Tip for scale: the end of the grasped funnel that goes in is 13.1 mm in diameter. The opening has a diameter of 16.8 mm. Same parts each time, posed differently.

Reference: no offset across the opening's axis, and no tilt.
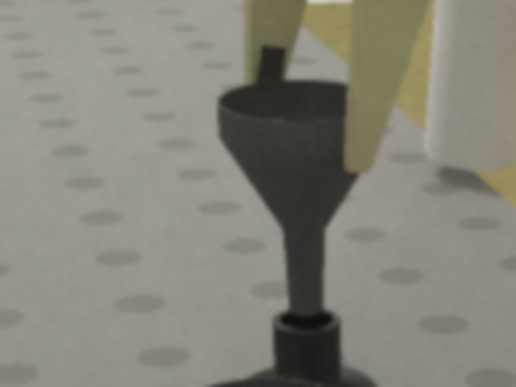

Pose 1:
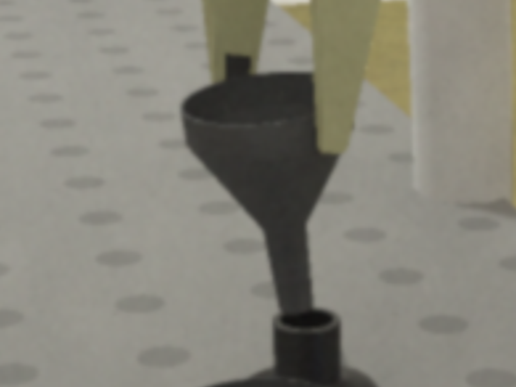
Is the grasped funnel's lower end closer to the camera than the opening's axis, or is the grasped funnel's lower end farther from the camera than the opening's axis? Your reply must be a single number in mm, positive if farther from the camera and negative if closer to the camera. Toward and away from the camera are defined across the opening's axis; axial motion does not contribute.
-8

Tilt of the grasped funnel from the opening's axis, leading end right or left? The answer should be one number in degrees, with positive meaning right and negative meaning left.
6

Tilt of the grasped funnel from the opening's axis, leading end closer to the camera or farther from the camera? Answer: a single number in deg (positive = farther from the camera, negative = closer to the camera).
3

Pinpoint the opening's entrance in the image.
(306, 319)

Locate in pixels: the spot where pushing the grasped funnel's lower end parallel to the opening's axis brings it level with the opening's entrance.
(297, 329)

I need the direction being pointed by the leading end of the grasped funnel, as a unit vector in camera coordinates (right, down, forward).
[0.07, 0.87, 0.50]

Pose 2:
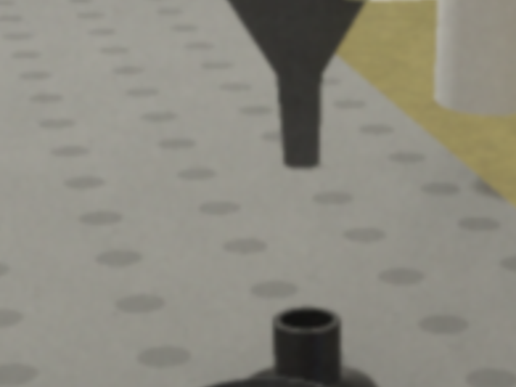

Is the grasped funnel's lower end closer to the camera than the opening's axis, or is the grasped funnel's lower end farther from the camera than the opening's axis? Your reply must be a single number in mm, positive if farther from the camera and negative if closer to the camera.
-2

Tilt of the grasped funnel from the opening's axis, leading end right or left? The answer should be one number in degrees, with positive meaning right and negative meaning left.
0

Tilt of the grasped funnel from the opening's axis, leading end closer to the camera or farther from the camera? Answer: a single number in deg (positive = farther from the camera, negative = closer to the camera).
0

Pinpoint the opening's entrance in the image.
(306, 319)

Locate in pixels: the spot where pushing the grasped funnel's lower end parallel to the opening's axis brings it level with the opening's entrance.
(305, 321)

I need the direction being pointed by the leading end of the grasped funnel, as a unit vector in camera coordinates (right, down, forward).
[-0.03, 0.90, 0.44]

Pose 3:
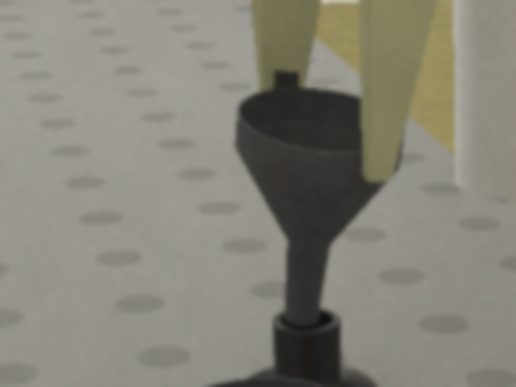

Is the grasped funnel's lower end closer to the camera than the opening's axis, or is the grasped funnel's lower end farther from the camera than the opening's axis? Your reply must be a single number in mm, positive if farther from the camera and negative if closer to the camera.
-1

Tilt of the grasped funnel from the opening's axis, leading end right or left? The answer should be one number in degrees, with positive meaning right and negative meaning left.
-7

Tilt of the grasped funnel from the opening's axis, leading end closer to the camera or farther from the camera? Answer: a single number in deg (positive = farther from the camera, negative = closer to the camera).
7

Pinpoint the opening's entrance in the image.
(306, 319)

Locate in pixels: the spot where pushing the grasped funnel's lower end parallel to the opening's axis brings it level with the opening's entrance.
(301, 320)

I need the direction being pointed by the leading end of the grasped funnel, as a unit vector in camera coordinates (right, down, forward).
[-0.16, 0.84, 0.52]
